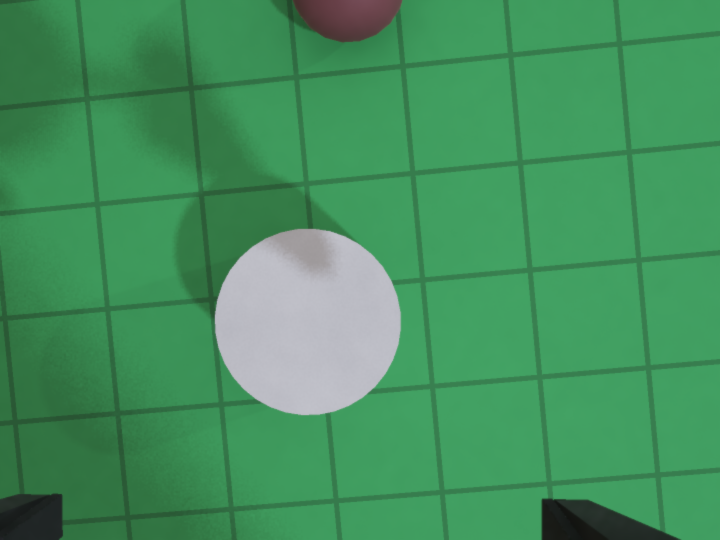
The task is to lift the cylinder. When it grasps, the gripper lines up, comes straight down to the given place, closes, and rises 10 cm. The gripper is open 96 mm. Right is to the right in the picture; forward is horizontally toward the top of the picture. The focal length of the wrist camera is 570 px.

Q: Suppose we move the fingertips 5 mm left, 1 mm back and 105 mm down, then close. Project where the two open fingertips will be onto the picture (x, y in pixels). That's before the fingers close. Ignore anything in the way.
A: (199, 398) and (448, 399)

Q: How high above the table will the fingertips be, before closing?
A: 27 mm

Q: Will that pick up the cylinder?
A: No
